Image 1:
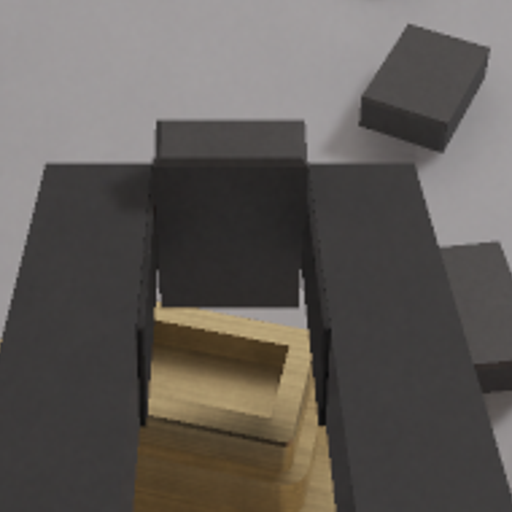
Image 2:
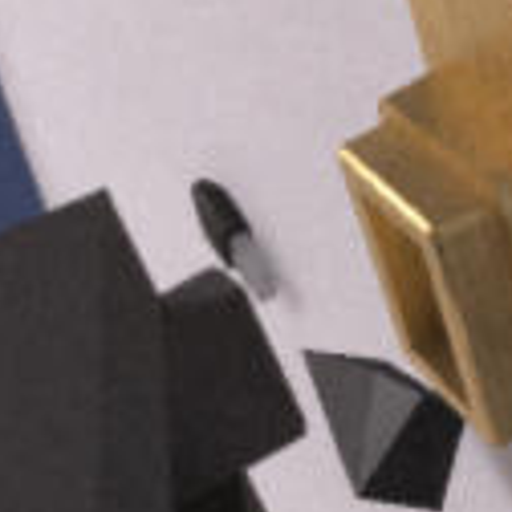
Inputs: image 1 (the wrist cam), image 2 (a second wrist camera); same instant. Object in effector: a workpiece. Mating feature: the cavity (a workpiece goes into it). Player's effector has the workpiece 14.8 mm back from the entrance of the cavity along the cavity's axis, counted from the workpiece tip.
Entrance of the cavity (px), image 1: (201, 365)
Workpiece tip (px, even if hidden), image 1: (229, 288)
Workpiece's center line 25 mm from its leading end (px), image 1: (230, 139)
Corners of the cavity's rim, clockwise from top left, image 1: (137, 316), (289, 345), (270, 418), (111, 385)
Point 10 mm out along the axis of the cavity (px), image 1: (201, 316)
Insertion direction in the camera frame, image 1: [0.00, 0.71, 0.71]
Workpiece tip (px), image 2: (265, 346)
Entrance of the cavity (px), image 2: (416, 302)
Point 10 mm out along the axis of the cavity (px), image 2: (325, 353)
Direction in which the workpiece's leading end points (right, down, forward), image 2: [0.87, -0.49, 0.07]
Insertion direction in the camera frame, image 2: [0.87, -0.49, 0.07]
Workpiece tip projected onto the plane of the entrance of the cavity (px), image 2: (401, 270)
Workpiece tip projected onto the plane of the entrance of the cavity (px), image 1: (228, 362)
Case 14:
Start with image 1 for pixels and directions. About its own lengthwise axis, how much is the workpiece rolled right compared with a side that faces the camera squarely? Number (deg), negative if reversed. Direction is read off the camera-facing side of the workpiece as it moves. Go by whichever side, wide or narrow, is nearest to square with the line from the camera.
0.9
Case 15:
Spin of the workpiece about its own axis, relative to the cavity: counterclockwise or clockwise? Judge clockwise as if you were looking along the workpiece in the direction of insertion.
Counterclockwise
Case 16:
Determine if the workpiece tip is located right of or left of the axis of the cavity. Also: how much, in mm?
Right, 3.5 mm
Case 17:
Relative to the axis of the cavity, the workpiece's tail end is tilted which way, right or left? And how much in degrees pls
0.0°
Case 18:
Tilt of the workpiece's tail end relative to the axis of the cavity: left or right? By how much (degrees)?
0.0°
